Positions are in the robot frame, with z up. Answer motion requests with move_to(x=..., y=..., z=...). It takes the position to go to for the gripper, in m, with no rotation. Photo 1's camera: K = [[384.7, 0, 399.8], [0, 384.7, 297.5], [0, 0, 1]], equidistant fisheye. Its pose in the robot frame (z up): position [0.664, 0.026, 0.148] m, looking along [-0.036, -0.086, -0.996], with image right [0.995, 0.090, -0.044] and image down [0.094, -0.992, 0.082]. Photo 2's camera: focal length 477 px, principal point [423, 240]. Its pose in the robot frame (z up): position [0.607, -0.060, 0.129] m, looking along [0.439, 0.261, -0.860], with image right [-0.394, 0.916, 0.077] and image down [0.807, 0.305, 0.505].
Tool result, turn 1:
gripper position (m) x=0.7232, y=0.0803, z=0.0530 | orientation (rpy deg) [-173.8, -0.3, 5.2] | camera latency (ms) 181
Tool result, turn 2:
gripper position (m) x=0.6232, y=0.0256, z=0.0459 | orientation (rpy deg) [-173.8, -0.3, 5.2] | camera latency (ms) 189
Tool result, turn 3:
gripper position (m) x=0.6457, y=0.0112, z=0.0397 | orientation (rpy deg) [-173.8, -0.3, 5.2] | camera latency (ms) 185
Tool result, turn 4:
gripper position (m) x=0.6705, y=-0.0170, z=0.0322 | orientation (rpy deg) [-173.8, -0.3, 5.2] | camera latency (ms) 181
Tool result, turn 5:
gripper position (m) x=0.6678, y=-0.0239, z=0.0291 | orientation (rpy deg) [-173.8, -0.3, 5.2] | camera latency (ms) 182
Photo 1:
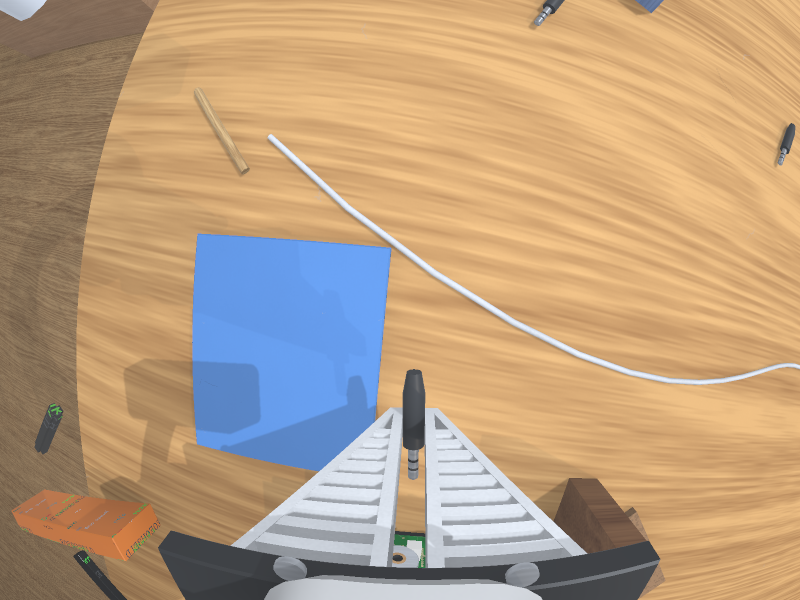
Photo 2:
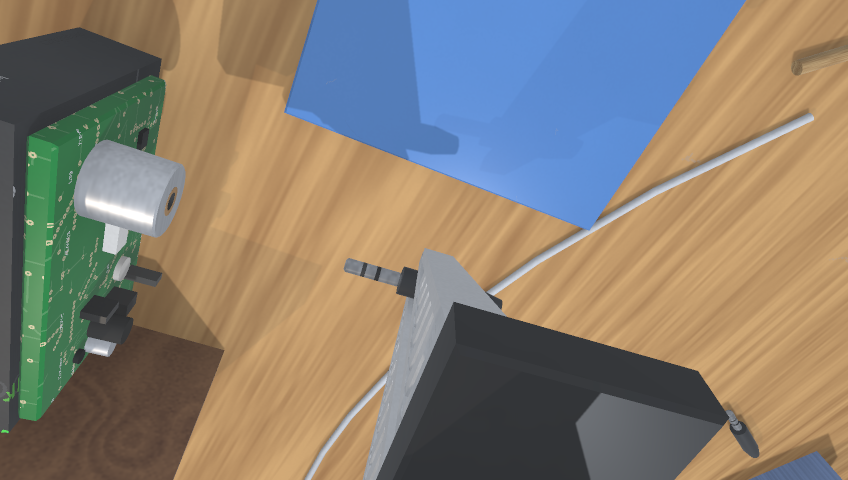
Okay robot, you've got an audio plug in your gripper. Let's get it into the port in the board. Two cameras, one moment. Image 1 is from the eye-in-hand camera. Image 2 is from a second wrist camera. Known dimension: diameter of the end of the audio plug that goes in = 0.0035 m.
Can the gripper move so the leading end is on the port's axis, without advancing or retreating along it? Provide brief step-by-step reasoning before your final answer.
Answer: Now at x=0.6678, y=-0.0239, z=0.0291
Move by x=-0.0018, y=0.0000, z=-0.0010
x: 0.6678 - 0.0018 = 0.6660
y: -0.0239 + 0.0000 = -0.0239
z: 0.0291 - 0.0010 = 0.0281
Answer: move_to(x=0.6660, y=-0.0239, z=0.0281)
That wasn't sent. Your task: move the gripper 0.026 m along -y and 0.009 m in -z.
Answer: move_to(x=0.6678, y=-0.0499, z=0.0201)
